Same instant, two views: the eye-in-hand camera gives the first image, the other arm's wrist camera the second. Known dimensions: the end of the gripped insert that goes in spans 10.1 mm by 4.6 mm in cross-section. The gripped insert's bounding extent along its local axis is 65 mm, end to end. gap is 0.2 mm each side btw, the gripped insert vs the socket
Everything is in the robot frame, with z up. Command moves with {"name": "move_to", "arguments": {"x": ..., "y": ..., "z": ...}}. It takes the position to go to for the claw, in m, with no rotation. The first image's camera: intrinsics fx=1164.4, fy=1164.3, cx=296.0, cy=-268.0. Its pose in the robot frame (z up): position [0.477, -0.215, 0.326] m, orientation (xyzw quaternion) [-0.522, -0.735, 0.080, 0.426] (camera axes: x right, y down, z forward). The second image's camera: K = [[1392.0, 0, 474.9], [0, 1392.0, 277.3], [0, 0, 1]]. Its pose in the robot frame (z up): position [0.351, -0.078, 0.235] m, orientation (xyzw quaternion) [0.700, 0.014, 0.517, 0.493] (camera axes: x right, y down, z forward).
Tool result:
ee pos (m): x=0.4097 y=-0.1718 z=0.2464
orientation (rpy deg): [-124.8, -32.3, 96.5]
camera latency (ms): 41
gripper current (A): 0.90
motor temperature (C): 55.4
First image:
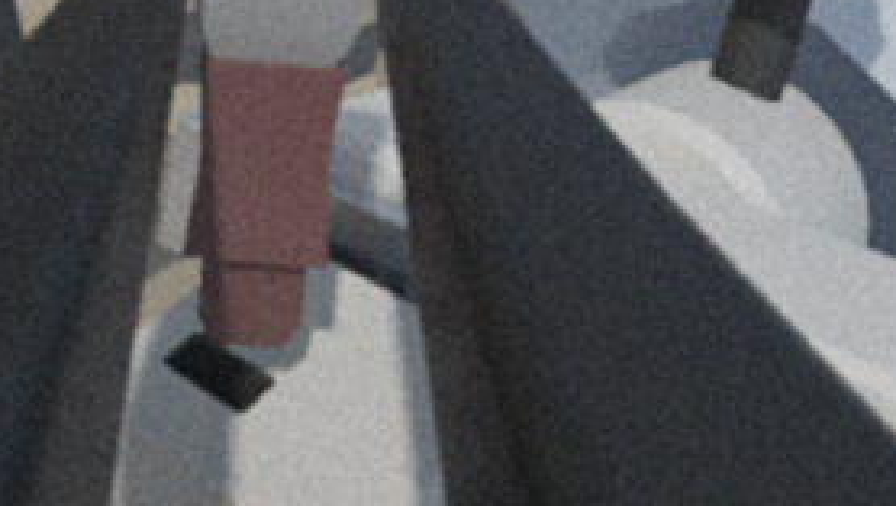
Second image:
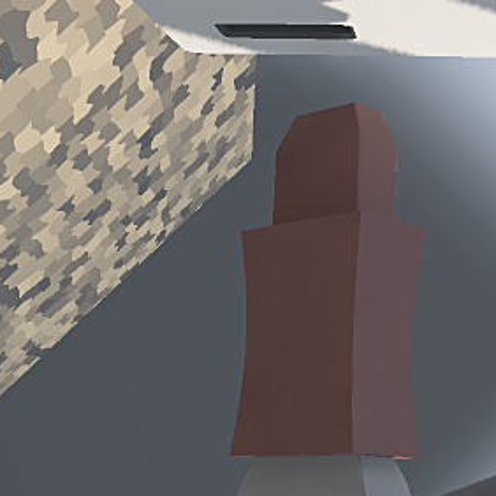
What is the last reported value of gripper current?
0.90 A
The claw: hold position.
{"name": "move_to", "arguments": {"x": 0.4097, "y": -0.1718, "z": 0.2464}}
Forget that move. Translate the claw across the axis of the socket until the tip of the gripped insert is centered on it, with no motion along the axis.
{"name": "move_to", "arguments": {"x": 0.4074, "y": -0.1737, "z": 0.2433}}
